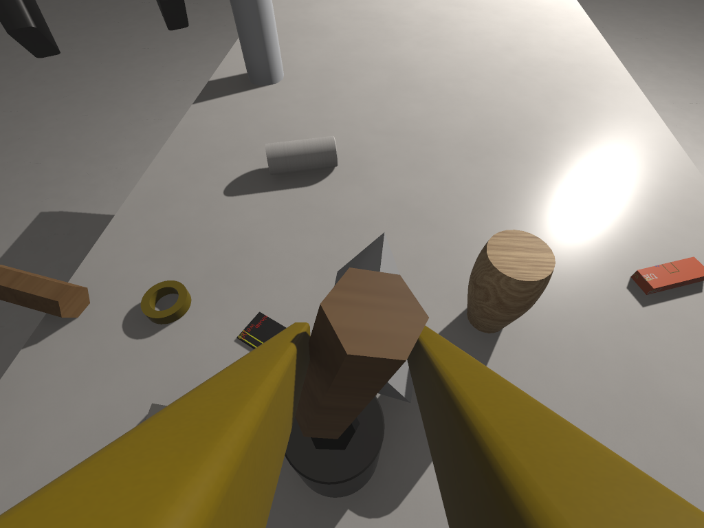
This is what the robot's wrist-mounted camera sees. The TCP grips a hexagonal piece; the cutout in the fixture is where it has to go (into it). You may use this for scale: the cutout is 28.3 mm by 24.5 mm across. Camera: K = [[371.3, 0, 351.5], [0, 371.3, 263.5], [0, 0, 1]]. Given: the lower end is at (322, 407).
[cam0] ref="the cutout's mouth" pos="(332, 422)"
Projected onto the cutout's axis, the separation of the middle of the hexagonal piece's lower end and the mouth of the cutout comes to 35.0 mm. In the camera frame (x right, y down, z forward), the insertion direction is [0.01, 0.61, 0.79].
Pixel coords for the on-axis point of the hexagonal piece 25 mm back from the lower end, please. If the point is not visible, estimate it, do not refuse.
(333, 388)

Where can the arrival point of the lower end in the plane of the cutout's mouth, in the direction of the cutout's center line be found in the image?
(327, 428)

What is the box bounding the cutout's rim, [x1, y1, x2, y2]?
[305, 398, 358, 449]

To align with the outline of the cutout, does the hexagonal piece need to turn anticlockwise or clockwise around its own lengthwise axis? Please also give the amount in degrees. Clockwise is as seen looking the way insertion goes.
clockwise, 1°

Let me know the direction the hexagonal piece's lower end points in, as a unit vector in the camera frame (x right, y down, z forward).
[-0.22, 0.58, 0.78]

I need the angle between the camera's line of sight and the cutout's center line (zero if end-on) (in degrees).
15°

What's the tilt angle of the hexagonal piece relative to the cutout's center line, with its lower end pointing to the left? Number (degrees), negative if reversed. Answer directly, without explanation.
13

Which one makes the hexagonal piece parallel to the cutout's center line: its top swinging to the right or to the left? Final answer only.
left

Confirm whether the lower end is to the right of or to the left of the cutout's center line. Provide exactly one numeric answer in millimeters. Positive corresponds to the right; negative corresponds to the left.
-2

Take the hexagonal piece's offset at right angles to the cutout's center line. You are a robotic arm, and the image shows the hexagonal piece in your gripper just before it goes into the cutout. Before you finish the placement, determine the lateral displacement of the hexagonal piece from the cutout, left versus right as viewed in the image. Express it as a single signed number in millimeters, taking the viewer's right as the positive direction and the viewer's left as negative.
-2 mm

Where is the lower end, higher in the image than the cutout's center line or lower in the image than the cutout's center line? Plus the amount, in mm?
lower, 3 mm

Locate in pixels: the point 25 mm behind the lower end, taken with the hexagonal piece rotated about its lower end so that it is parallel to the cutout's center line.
(317, 387)
